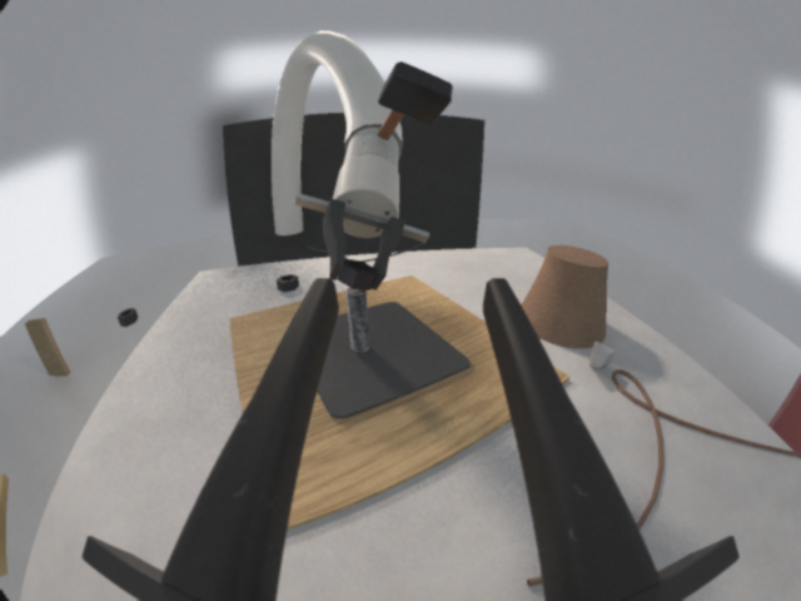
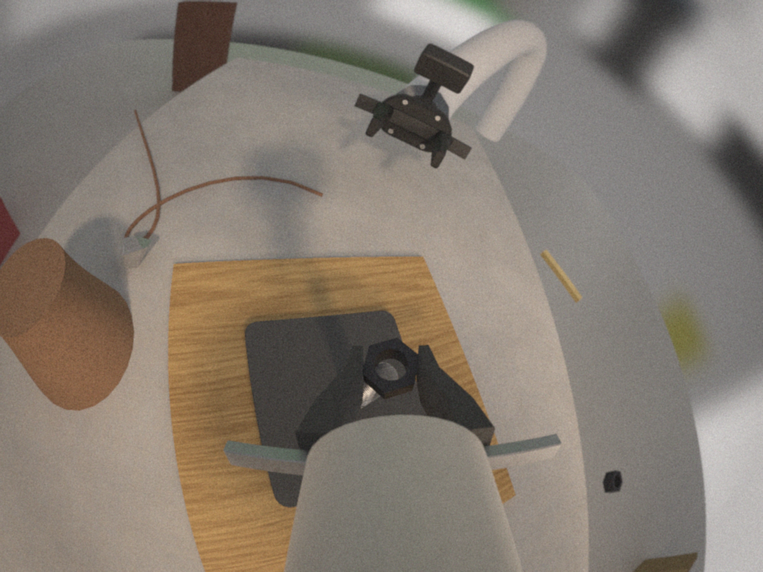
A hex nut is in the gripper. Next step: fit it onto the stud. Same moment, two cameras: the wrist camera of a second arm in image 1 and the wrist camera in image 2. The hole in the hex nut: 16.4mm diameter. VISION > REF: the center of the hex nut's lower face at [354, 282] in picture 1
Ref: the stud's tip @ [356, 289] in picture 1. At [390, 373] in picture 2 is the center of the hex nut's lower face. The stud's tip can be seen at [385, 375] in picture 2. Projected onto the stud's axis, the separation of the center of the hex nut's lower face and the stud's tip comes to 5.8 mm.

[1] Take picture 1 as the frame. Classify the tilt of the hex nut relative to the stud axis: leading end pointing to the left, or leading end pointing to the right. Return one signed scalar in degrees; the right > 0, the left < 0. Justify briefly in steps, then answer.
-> Leading end at [354, 282]
10 mm back along its center line: [358, 270]
If it were straight, that would be at [353, 270]
The difference has a component of 4.6 px to the right
At about 1.33 px/mm, that's 4.6 / 1.33 = 3.5 mm
Its rear end leans asin(3.5 / 10) = 20° that way, so its leading end points to the left
Final answer: -20

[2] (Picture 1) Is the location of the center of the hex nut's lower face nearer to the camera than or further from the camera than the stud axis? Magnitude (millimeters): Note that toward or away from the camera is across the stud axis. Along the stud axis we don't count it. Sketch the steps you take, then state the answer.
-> Picture 1: leading end at [354, 282], stud at [356, 289]
Picture 2: leading end at [390, 373], stud at [385, 375]
Let g be the gap along the axis, d the offset away from picture 1's camera, and s the offset to the right in picture 1
s ≈ -0.9 mm
In picture 1 it looks 5.5 mm out along the axis: 0.91 g + 0.42 d = 5.5
In picture 2 it looks 2.9 mm out along the axis: 0.47 g - 0.65 d - 0.61 s = 2.9
Solving: g = 5.8 mm, d = 0.6 mm
Final answer: 0.6 mm further
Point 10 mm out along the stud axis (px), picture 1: [355, 277]
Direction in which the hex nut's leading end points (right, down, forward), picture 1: [-0.35, 0.87, 0.34]
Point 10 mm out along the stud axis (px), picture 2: [391, 369]
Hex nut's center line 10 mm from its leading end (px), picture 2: [391, 366]
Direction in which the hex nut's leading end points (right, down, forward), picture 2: [0.00, 0.58, 0.82]
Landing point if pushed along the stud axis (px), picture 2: [386, 376]
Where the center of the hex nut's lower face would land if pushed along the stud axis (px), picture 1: [355, 289]
